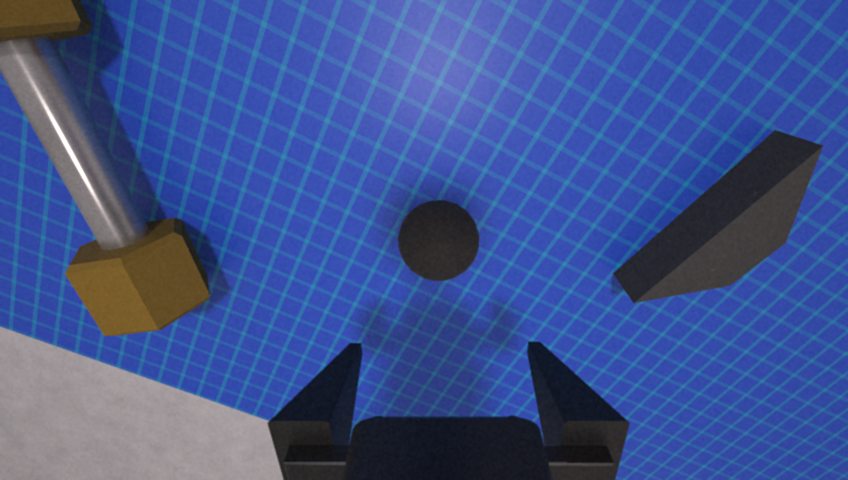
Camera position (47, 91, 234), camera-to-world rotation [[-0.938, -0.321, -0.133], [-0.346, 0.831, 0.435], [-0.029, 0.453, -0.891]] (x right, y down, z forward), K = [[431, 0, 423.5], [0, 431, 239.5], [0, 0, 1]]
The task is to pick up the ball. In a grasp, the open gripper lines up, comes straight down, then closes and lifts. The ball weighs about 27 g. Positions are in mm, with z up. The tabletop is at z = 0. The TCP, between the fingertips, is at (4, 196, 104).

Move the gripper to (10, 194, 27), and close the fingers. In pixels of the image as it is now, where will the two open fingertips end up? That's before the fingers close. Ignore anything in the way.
(373, 248) and (491, 245)

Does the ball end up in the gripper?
Yes

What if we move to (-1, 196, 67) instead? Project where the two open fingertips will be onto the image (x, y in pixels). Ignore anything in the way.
(383, 297) and (521, 295)

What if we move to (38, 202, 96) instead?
(278, 321) and (438, 319)
